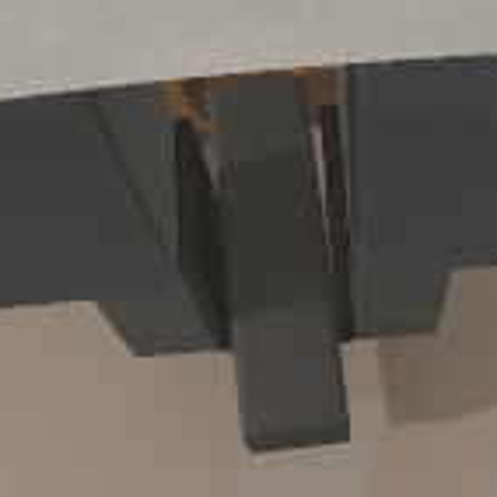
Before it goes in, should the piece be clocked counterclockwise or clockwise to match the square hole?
counterclockwise
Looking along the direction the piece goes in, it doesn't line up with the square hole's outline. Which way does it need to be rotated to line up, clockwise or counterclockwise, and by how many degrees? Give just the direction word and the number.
counterclockwise 8.2
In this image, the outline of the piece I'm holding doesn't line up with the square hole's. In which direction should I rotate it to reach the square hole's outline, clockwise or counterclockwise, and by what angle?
Counterclockwise, 8.2°.
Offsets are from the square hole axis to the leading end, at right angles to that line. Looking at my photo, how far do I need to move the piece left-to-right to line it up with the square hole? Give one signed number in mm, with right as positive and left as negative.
-2 mm
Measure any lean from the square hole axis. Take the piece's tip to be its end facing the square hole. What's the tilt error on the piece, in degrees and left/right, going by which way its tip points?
2.6° left
